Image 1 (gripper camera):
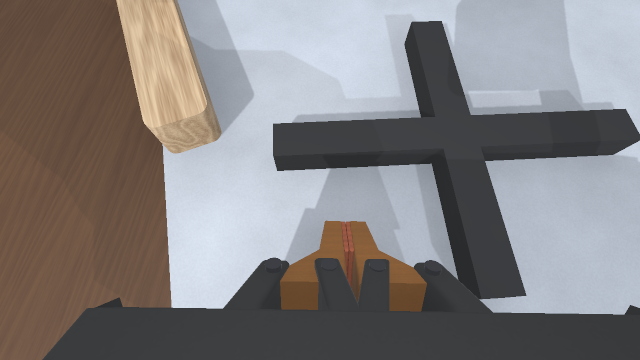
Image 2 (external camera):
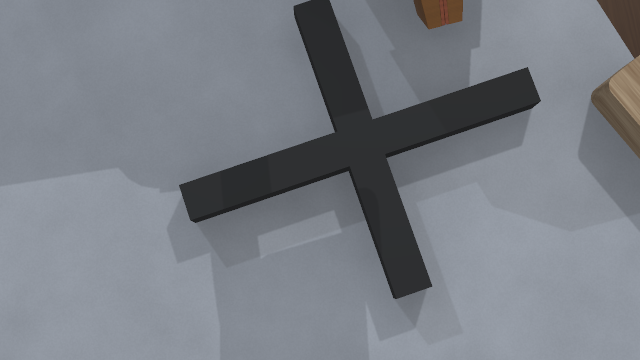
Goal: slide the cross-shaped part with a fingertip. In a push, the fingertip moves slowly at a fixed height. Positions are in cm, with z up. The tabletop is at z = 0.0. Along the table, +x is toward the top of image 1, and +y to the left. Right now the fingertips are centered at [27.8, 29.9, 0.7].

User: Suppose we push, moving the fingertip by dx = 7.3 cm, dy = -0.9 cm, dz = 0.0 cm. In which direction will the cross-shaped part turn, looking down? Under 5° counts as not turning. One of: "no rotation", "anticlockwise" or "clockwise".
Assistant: clockwise
